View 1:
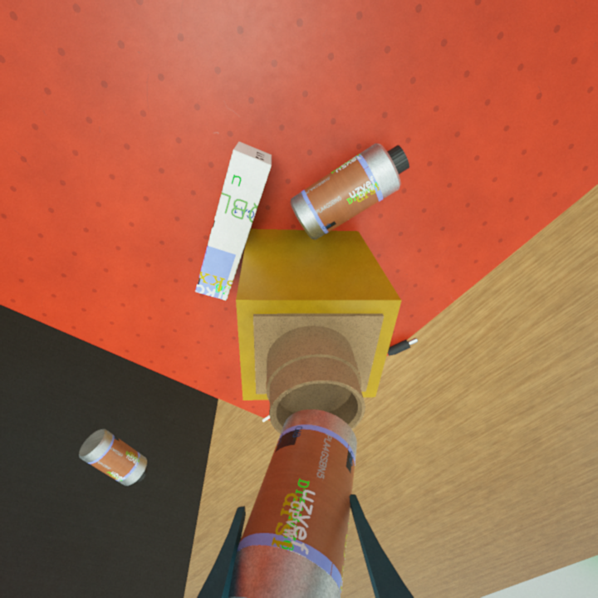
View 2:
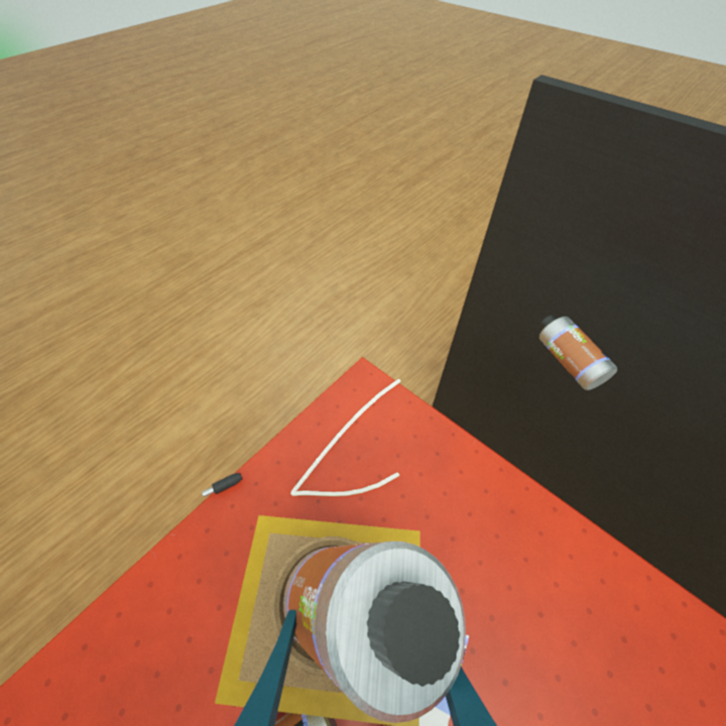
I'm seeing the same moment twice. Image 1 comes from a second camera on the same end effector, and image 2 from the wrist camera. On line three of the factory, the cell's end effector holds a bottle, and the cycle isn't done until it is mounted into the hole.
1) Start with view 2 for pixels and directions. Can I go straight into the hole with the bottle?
No. Tilt the bottle's rear end 18 degrees left and 8 degrees up in the image, pivoting on its leading end. Then slide it straight in.

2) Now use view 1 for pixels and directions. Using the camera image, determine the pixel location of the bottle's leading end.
x=319, y=435

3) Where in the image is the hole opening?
x=317, y=414

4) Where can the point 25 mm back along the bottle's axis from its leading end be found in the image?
x=309, y=477

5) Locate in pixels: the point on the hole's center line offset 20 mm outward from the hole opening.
x=322, y=446

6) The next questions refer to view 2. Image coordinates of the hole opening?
x=329, y=599

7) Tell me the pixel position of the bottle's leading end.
x=328, y=597

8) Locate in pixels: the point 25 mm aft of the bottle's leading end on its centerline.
x=343, y=603

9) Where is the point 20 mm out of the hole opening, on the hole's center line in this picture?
x=326, y=596

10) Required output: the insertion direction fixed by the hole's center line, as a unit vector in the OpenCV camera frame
[0.00, 0.58, 0.82]

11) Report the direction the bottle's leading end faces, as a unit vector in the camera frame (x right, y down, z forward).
[-0.31, 0.43, 0.85]

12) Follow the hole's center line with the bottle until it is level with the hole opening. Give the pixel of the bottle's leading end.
x=330, y=599

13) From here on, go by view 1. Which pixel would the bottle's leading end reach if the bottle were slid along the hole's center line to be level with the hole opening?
x=316, y=414

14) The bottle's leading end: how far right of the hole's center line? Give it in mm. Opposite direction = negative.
-0.4
